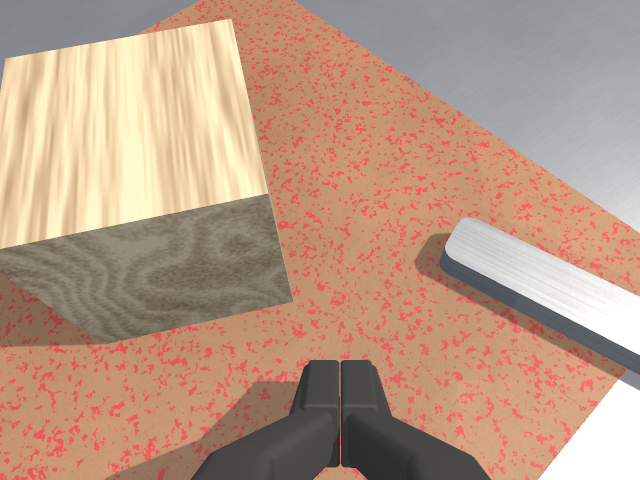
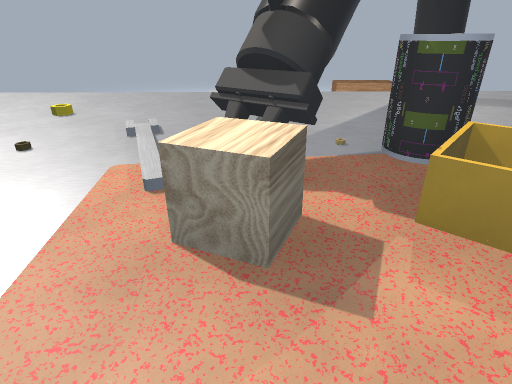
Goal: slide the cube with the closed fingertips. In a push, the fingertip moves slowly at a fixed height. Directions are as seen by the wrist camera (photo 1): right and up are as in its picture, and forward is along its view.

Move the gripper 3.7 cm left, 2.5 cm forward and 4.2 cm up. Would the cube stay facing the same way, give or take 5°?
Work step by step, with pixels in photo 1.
The push goes from (340, 387) to (221, 232).
In photo 1, it goes mostly up.
The center of mass is at (163, 192). Projected to the push's height, it's at (178, 219).
The push's line passes right of the center of mass.
Pushing up, right of the center of mass, turns it counterclockwise.
Answer: No

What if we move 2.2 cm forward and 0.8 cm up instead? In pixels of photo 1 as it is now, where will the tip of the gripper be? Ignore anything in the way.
(337, 338)

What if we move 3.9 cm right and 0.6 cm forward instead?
(476, 380)

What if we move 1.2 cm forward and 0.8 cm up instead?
(338, 346)

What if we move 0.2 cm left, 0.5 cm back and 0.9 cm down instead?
(334, 428)
